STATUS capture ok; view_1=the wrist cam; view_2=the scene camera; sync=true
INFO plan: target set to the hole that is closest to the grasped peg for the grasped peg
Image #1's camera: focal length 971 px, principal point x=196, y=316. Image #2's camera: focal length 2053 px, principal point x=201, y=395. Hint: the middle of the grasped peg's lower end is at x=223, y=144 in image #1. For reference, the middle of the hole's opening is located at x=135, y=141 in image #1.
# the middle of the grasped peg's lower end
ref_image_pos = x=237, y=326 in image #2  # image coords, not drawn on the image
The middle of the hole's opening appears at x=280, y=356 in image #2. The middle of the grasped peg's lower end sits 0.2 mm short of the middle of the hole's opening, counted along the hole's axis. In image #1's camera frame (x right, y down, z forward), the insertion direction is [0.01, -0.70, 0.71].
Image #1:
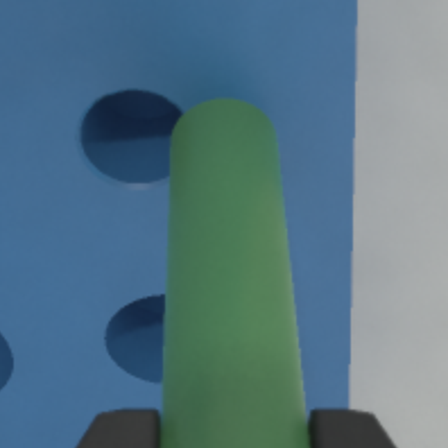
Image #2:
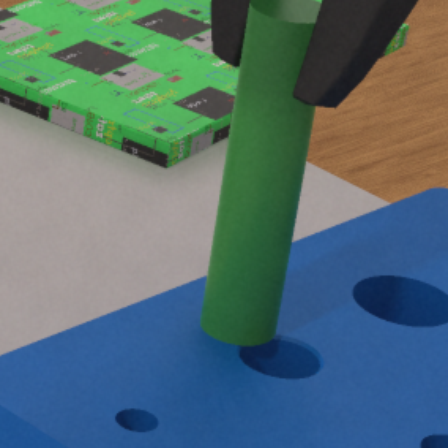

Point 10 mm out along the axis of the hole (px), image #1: x=132, y=174
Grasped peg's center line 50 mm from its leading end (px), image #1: x=230, y=338
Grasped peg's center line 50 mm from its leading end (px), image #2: x=267, y=148
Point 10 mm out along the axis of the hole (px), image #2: x=287, y=321
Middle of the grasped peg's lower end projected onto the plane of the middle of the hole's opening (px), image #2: x=237, y=327
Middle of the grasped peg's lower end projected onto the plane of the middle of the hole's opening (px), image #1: x=223, y=144

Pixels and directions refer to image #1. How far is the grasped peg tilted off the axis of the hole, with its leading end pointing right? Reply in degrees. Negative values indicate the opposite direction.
0

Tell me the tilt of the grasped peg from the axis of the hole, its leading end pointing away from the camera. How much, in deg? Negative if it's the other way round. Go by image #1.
0
